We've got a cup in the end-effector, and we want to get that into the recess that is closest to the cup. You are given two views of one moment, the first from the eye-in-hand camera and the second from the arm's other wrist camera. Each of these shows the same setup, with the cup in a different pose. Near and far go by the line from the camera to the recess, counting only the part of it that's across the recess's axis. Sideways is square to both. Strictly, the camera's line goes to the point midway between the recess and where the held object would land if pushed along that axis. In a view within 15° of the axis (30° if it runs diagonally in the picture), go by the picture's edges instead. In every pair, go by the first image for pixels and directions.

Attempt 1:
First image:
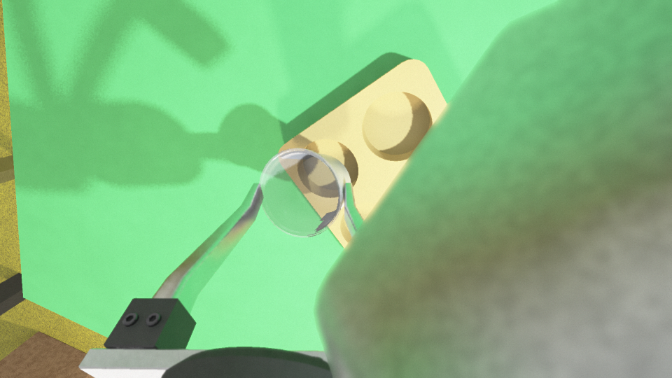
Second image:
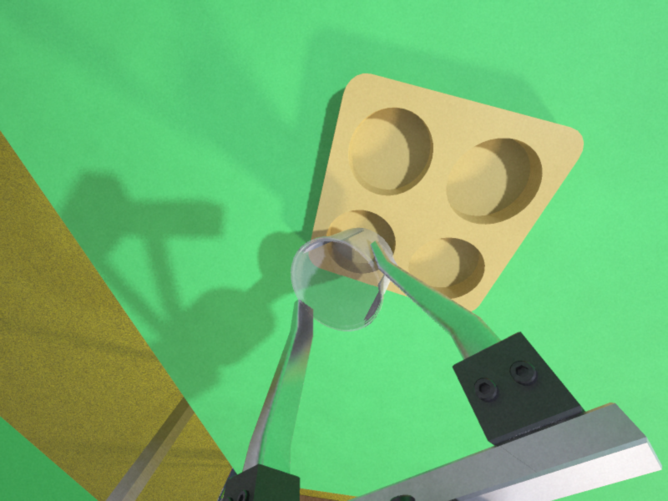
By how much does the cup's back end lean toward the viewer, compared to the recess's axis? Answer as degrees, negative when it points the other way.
9

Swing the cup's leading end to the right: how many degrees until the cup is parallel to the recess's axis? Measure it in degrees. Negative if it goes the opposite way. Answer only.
-14
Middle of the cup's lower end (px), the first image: [321, 184]
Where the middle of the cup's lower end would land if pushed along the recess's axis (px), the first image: [326, 175]

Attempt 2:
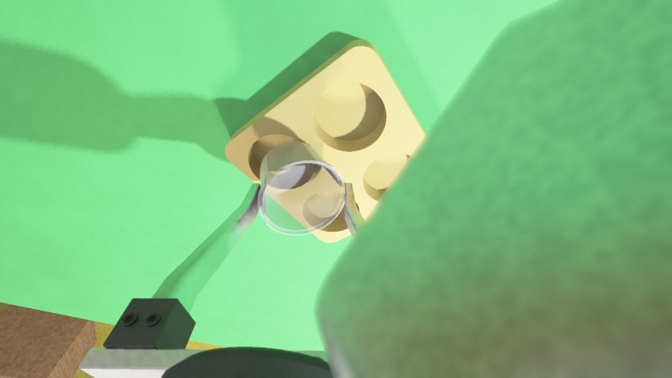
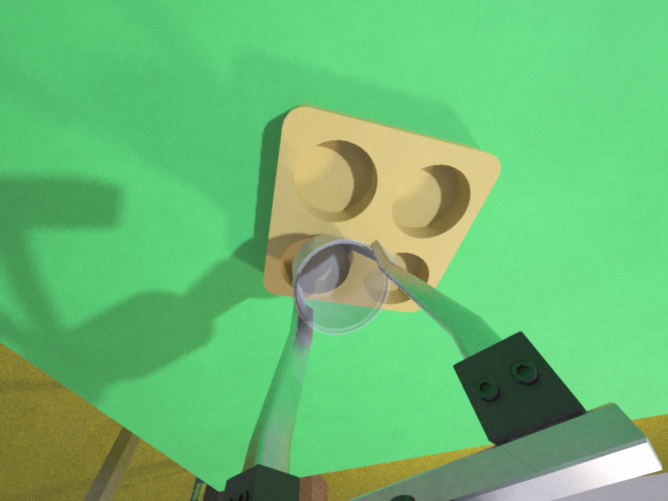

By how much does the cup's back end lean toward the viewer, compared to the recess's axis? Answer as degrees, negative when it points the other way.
13

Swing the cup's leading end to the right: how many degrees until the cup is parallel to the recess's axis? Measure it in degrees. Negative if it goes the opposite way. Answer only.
17

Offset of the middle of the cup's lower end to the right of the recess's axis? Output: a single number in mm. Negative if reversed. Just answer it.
8.0
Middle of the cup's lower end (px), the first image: [292, 170]
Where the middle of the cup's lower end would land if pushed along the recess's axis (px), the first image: [294, 164]

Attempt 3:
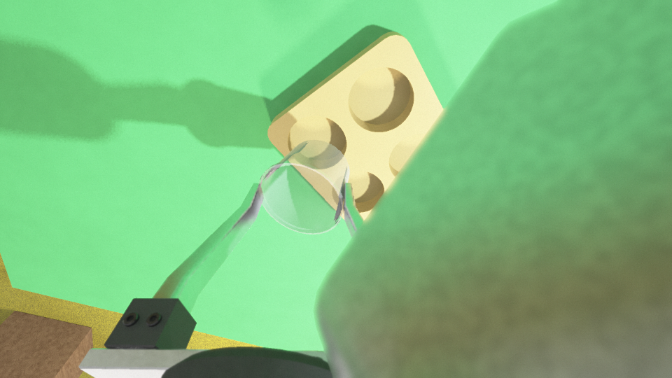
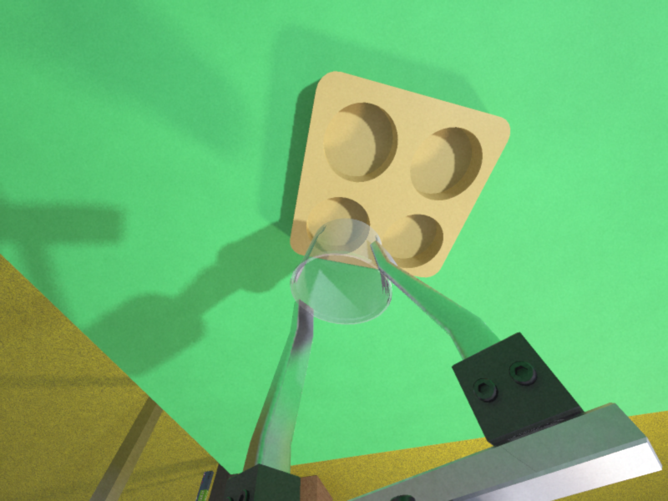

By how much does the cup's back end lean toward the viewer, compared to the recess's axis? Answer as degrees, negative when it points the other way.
-3

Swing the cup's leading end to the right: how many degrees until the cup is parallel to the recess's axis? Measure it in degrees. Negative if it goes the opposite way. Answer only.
-12

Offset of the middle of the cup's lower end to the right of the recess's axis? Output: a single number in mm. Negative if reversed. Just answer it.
4.4
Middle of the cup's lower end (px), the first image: [319, 168]
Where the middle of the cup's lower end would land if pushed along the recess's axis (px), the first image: [323, 144]

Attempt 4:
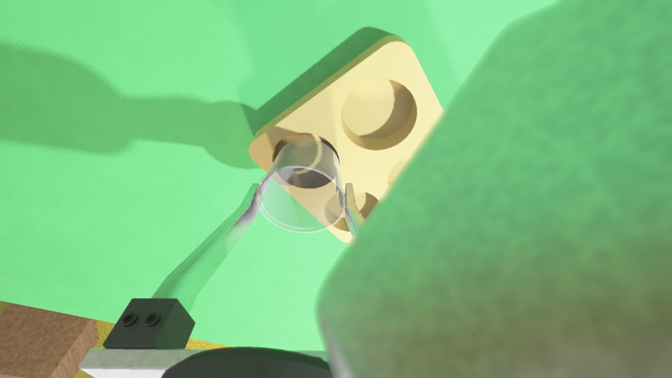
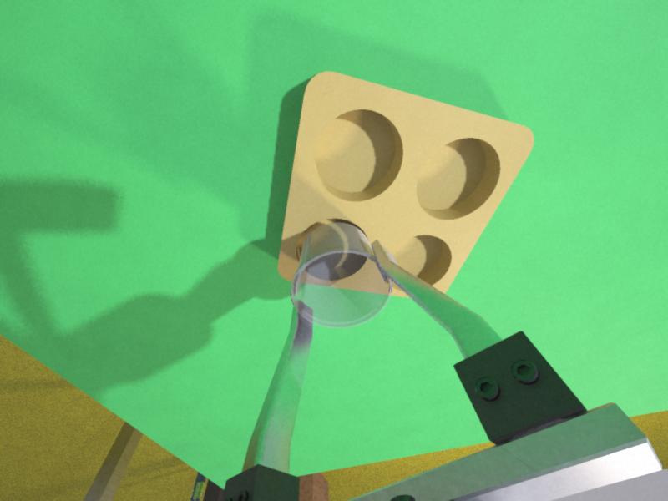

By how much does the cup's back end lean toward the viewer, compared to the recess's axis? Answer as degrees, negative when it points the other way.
0

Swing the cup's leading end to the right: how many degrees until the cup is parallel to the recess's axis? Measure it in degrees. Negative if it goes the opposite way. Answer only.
0

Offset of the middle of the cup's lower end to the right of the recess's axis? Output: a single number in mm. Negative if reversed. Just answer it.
1.8
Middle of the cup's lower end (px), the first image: [308, 166]
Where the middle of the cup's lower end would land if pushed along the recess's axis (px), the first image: [308, 163]

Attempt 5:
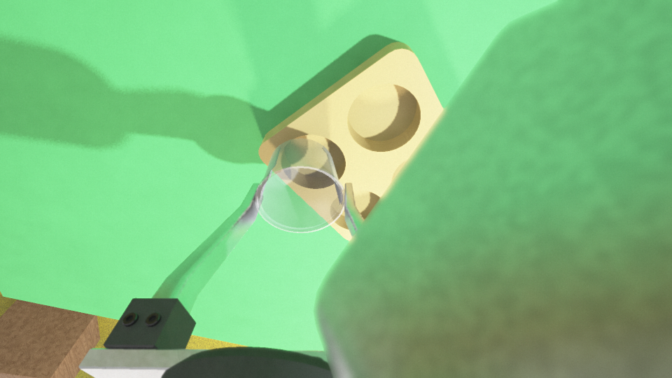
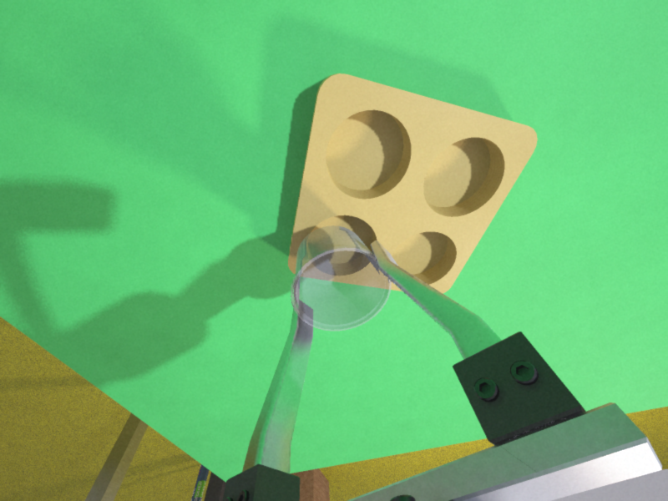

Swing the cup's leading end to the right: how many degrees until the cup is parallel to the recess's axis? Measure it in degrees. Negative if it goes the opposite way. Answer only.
7

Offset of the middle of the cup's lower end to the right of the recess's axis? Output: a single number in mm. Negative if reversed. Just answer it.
-7.1
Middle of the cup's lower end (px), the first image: [302, 165]
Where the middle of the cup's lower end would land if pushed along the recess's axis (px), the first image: [303, 158]

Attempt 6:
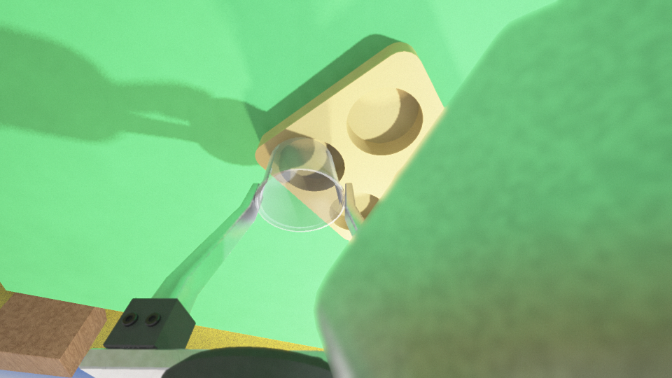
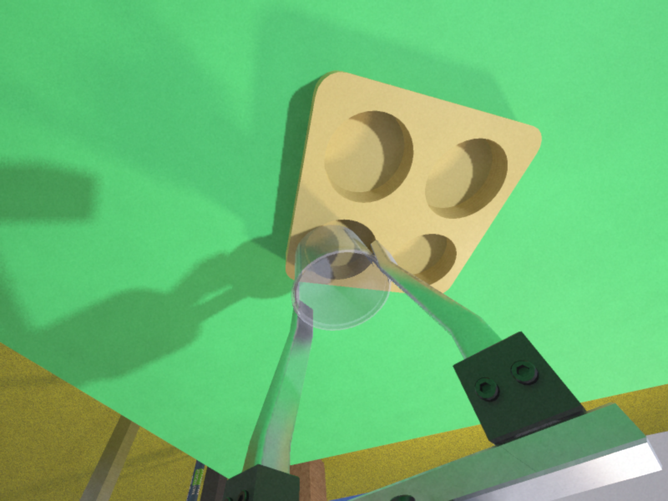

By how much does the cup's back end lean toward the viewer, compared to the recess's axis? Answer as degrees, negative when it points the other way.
2

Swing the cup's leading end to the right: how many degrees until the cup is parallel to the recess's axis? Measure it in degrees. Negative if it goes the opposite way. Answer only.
6

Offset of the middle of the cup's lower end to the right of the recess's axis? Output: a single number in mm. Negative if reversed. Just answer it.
-6.7
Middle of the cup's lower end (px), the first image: [301, 164]
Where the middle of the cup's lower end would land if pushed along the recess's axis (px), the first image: [302, 161]
